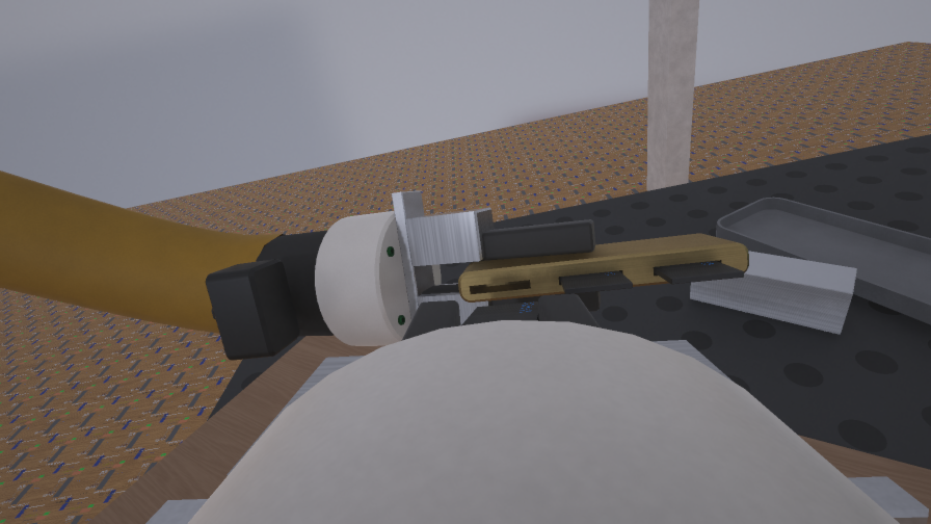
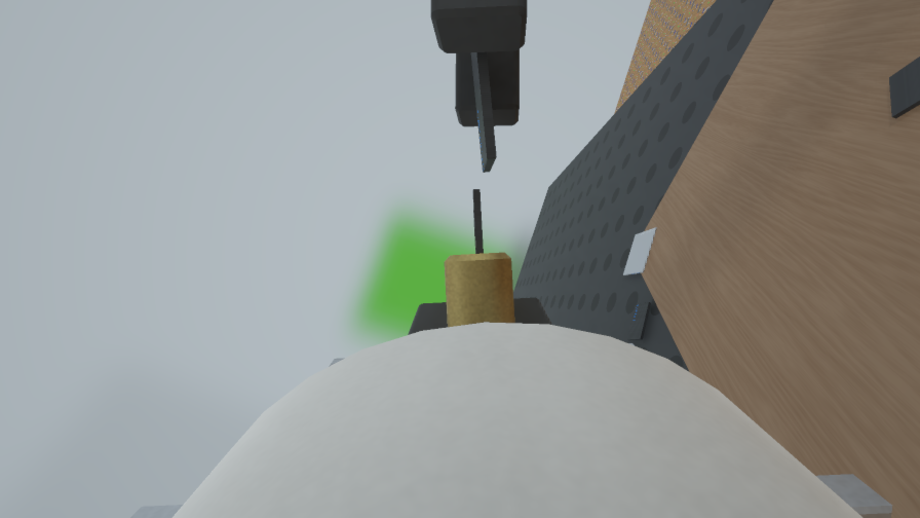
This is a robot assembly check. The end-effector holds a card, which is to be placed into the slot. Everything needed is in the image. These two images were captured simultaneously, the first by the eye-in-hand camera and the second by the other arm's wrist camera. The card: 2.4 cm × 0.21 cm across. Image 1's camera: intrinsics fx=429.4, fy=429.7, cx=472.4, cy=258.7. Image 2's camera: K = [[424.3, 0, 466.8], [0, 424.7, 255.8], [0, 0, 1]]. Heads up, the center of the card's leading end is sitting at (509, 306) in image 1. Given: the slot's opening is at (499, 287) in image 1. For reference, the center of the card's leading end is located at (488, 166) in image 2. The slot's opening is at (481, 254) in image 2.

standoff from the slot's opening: 21.1 mm
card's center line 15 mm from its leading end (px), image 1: (503, 316)
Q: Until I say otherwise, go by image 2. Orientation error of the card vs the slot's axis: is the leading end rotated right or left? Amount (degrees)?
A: right, 2.5 degrees
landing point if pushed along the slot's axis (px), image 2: (493, 253)
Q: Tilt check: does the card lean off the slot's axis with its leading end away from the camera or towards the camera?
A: away
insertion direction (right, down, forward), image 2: [0.05, 1.00, -0.01]
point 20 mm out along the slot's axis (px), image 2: (476, 167)
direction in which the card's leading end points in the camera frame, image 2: [0.10, 0.99, 0.07]
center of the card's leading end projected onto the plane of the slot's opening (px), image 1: (511, 293)
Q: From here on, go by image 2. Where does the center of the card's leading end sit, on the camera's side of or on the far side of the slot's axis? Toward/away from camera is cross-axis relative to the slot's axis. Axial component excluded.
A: far side
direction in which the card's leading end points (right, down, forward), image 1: [0.21, -0.12, 0.97]
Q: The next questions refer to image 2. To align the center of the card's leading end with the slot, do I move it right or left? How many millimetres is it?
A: left, 2.8 mm
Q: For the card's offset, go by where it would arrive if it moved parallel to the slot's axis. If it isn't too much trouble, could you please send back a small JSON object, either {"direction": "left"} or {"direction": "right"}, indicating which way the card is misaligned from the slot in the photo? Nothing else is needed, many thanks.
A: {"direction": "right"}
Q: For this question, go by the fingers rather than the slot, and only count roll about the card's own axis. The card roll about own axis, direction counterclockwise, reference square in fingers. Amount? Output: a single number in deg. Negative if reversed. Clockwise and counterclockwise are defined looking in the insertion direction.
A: 4.2
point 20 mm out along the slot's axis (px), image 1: (496, 299)
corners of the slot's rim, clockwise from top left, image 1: (469, 286), (529, 279), (530, 288), (470, 294)
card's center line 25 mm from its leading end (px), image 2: (478, 59)
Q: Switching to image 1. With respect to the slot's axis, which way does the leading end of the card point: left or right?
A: right
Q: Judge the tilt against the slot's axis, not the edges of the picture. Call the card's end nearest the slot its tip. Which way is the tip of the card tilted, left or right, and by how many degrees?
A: Right, 5.0 degrees
